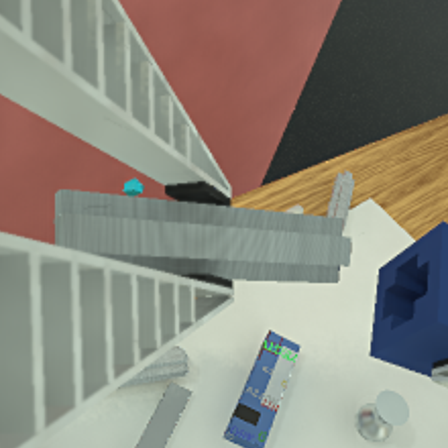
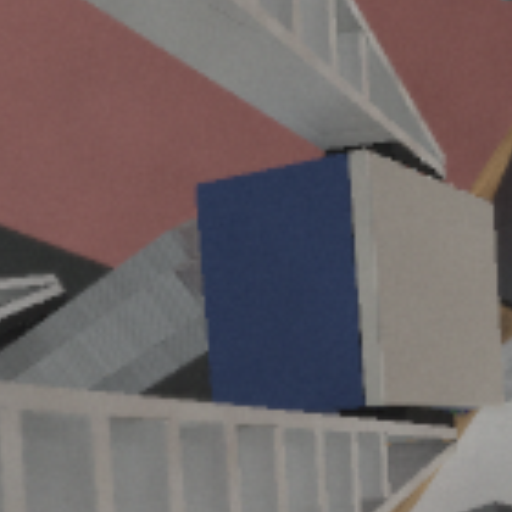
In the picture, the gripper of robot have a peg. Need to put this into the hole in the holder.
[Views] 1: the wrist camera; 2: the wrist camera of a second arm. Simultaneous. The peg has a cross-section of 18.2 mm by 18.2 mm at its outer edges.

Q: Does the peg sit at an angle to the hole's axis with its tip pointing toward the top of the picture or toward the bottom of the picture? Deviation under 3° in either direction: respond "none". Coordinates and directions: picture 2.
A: Up

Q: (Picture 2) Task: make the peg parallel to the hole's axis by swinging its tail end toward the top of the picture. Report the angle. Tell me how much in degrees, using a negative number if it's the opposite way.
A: +20

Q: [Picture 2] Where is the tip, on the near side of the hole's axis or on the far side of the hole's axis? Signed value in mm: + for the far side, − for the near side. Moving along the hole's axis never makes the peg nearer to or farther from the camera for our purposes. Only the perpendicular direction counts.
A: +10

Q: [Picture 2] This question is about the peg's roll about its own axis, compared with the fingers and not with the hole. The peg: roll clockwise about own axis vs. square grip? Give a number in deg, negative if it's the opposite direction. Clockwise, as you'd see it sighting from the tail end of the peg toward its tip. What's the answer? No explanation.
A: +11

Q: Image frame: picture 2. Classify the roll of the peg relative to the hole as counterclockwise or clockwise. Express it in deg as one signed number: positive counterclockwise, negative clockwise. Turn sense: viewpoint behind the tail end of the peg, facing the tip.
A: -28

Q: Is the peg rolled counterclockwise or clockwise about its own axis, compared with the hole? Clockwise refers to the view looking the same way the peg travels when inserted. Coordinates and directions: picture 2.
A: Clockwise
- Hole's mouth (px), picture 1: [404, 291]
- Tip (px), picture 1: [335, 251]
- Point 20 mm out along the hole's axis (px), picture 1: [344, 266]
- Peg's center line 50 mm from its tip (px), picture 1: [161, 239]
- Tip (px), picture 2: [221, 270]
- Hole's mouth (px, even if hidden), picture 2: [284, 313]
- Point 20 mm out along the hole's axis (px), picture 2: [186, 325]
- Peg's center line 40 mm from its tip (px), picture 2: [73, 371]
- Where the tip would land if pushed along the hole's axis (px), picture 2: [316, 256]
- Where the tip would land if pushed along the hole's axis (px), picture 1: [390, 274]

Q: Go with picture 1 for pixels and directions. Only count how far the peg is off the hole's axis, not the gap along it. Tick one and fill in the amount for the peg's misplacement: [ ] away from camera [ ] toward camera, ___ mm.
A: Away from camera, 12 mm

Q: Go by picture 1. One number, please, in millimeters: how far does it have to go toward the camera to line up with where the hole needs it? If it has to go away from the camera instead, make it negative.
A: +12 mm
